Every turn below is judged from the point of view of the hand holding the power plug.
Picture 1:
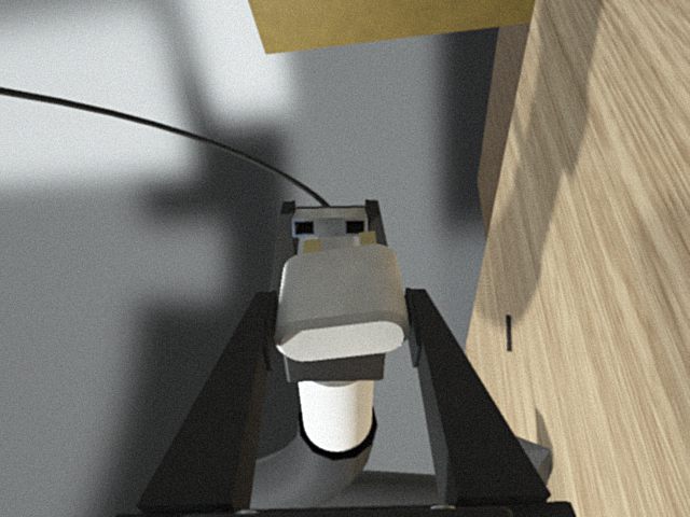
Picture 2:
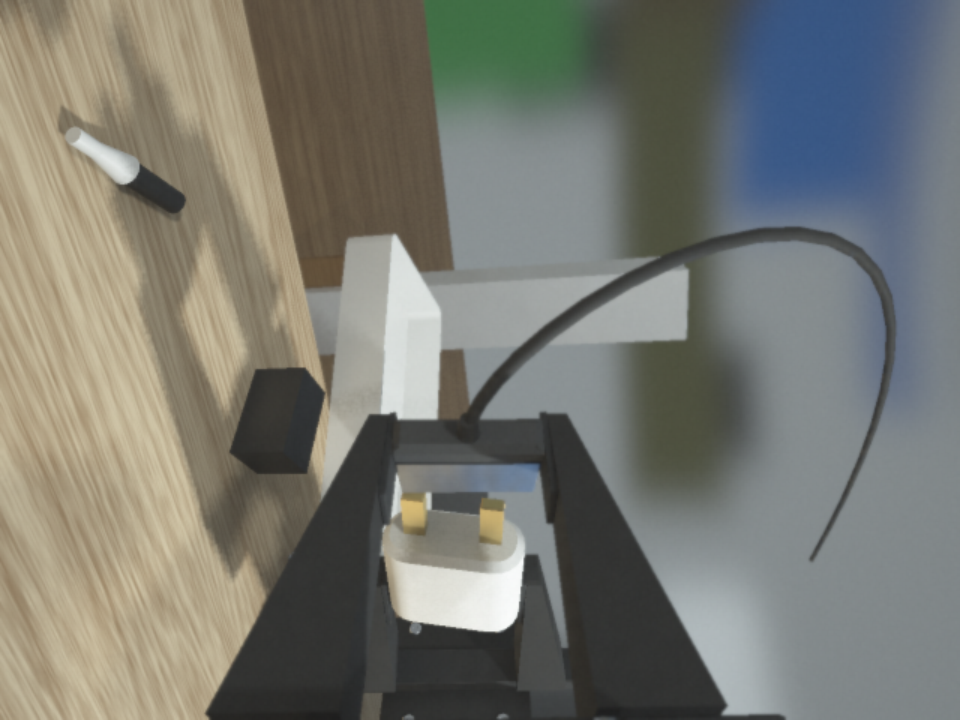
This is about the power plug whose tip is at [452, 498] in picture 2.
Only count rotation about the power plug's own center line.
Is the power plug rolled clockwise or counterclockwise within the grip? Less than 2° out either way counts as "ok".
Counterclockwise
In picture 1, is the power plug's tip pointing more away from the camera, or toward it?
Away
